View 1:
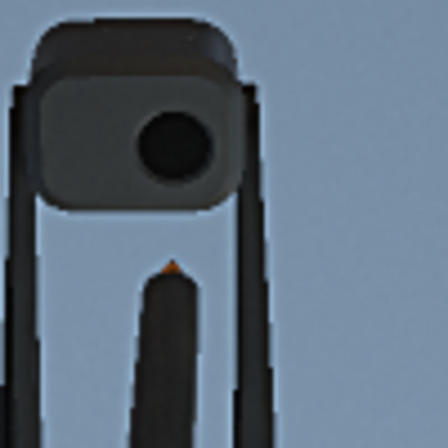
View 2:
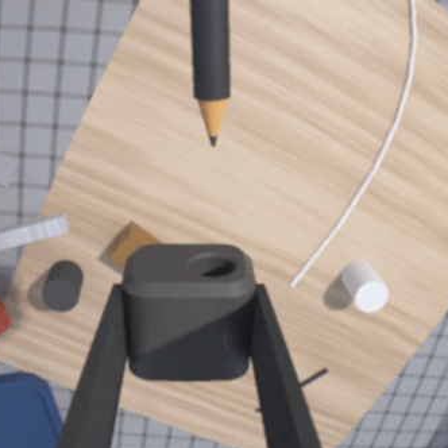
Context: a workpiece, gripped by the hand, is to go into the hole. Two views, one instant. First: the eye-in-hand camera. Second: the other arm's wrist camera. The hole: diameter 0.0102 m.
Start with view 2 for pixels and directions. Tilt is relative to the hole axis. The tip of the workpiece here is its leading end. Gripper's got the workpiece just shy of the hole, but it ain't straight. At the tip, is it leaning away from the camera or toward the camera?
Away

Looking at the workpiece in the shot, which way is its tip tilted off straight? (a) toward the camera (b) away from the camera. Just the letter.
b

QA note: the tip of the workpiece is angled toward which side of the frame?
Right

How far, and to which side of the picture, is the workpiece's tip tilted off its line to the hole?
2° to the right

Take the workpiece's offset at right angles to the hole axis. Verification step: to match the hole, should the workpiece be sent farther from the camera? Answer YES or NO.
YES

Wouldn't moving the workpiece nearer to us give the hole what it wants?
No

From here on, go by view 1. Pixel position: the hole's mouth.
[173, 147]

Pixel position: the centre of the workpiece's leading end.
[172, 262]

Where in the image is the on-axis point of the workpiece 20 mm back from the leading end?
[168, 329]

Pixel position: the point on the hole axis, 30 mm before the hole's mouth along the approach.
[177, 215]

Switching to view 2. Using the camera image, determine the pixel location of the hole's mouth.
[212, 264]

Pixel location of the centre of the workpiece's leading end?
[213, 146]

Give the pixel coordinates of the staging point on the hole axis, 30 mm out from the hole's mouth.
[215, 137]

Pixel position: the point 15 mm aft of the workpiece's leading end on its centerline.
[211, 72]

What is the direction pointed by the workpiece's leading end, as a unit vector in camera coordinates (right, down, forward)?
[0.04, 0.79, 0.62]

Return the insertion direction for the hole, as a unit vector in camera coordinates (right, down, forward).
[0.00, 0.82, 0.57]

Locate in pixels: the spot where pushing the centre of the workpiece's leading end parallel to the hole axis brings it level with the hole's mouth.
[210, 278]

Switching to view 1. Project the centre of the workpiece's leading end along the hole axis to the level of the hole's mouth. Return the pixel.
[169, 189]
